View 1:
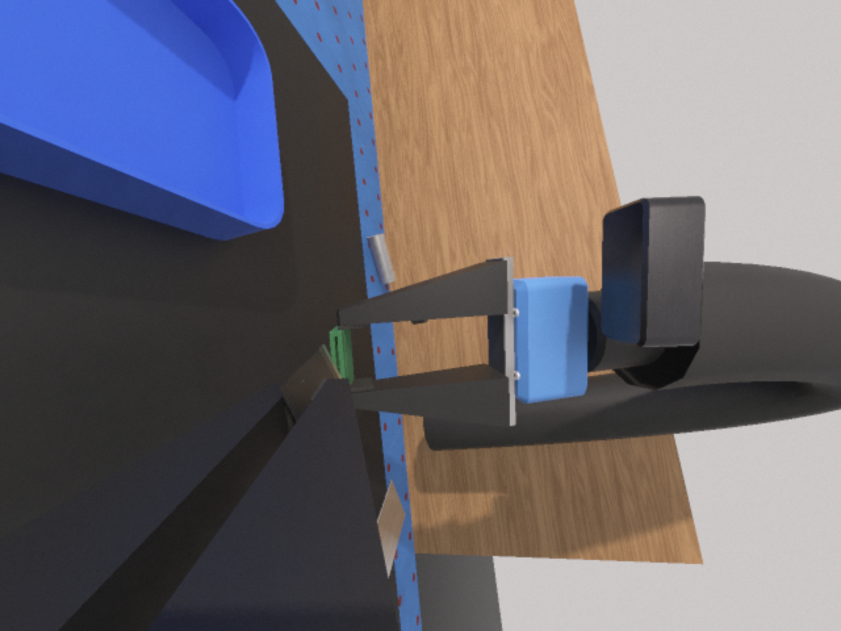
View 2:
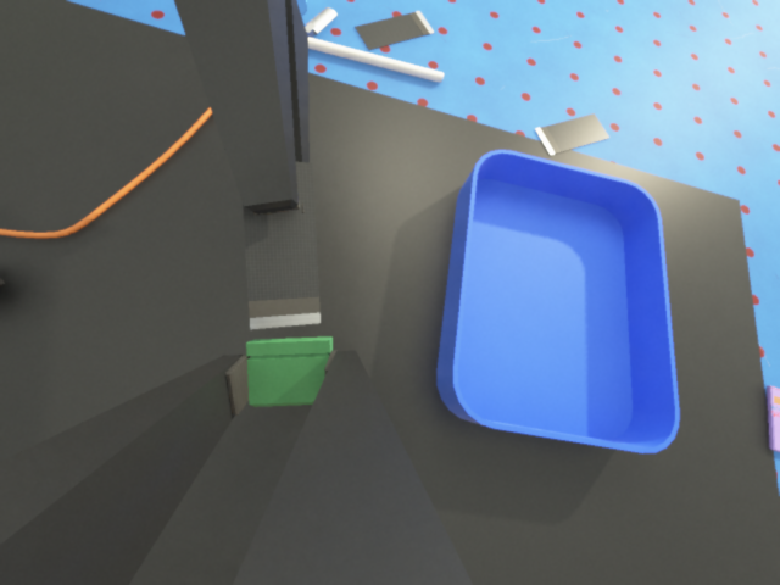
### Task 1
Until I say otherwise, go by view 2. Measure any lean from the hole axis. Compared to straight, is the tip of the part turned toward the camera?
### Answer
No

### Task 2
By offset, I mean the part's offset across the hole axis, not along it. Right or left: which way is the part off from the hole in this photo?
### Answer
It's off to the left.

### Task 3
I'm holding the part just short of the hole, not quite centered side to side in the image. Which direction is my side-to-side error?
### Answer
Leftward.
